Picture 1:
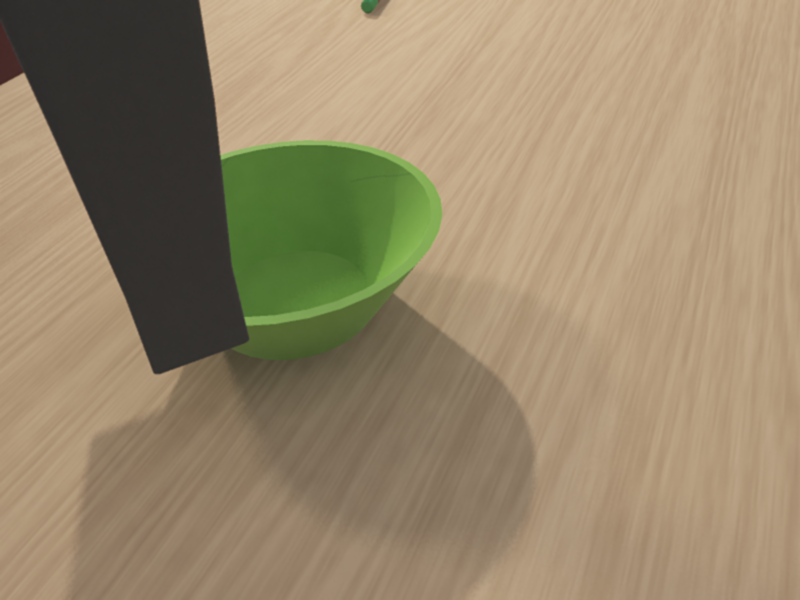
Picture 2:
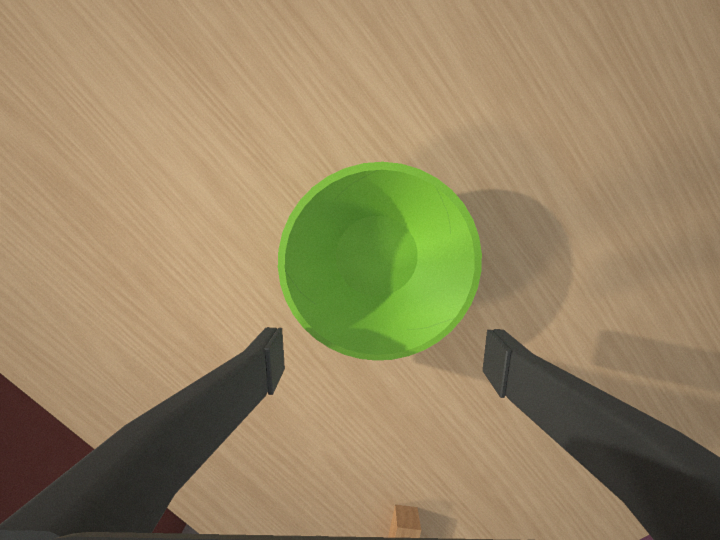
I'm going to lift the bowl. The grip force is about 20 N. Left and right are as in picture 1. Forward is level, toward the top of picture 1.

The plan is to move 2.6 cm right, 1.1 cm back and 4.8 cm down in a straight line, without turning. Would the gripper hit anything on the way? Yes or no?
Yes
